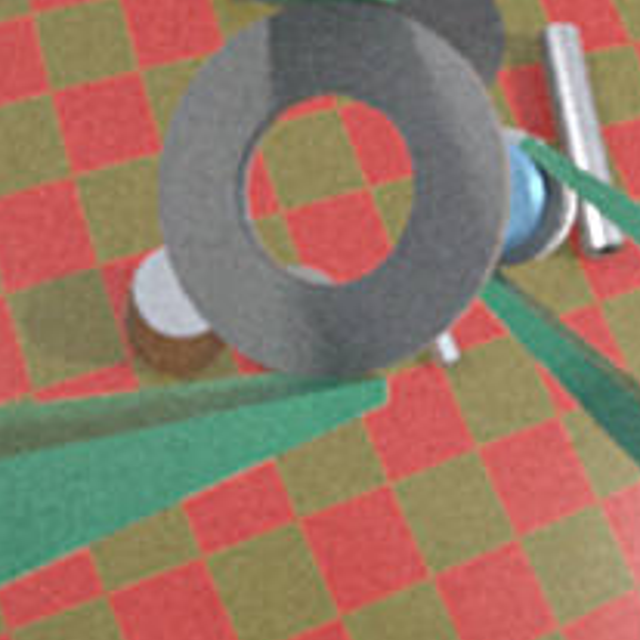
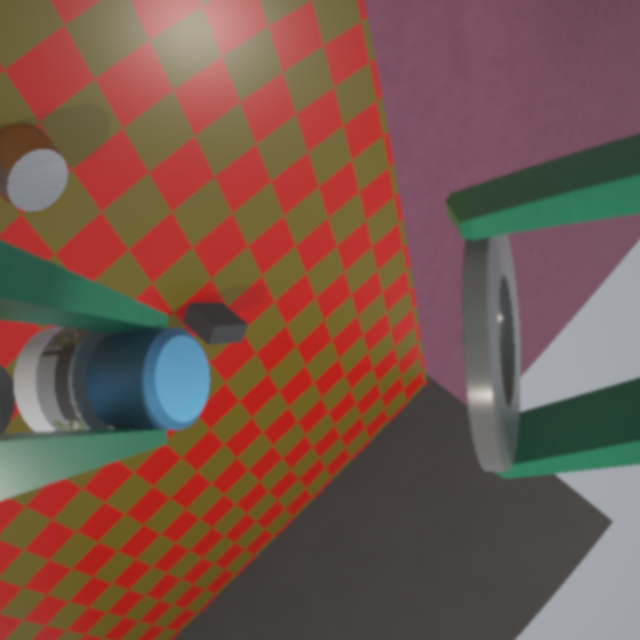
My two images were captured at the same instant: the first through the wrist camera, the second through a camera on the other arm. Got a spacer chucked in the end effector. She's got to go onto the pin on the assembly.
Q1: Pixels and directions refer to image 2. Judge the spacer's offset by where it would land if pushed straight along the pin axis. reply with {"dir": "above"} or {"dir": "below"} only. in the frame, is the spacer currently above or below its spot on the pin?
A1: {"dir": "above"}

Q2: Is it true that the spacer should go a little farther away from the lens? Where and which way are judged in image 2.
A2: No

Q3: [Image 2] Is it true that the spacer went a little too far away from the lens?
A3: Yes

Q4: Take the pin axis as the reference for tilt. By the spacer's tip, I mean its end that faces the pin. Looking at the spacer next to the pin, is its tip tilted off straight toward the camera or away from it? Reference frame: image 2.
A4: Its tip is tilted off toward the camera.

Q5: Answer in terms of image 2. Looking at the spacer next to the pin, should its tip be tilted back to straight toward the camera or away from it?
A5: Its tip should be tilted back away from the camera.

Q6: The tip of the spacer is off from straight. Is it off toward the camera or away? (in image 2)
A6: toward
